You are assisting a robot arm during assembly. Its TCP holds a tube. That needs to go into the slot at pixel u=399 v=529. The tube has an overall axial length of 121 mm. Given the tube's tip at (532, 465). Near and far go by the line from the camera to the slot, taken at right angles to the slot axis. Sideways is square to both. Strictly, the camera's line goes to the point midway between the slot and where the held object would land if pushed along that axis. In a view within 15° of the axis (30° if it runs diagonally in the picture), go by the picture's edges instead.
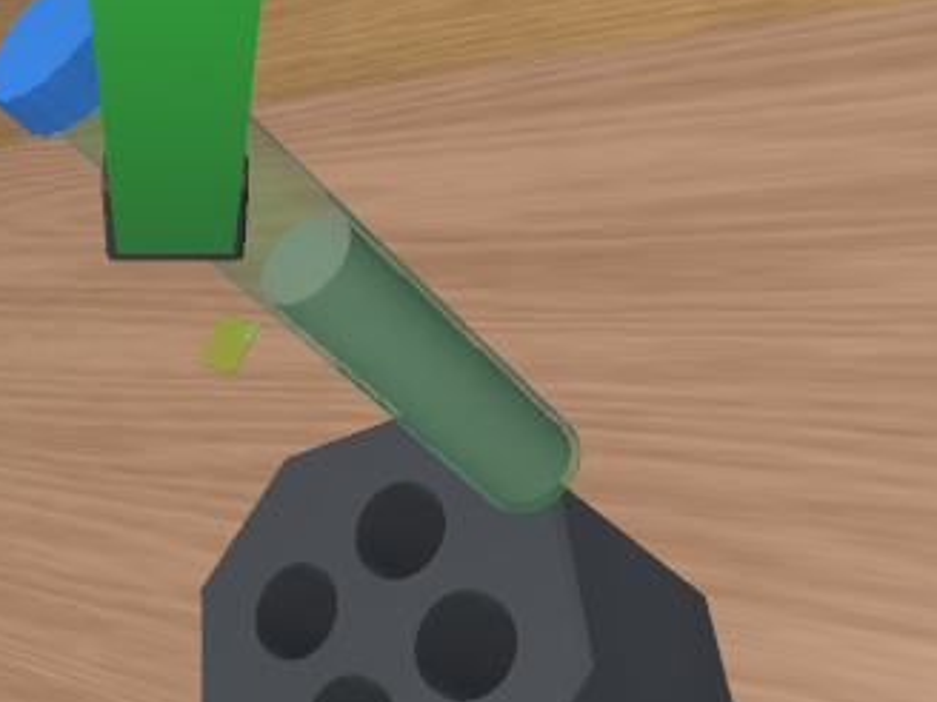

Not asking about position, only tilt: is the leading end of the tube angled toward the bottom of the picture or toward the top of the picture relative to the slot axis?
Down
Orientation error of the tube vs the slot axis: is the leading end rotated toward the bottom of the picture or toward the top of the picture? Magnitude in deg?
4° down
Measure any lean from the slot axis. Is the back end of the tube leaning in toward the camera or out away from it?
away
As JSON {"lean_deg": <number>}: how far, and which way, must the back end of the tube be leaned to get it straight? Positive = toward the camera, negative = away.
{"lean_deg": 6}
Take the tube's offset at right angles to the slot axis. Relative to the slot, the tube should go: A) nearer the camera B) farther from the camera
B
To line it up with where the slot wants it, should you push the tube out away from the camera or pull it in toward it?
Push out
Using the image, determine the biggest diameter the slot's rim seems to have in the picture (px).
103
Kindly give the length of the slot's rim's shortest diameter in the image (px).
85
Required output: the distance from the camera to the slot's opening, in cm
25.7 cm
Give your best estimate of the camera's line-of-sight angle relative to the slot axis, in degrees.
37
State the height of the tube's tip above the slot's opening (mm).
10.3
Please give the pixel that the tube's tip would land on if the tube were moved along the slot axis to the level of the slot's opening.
(559, 486)
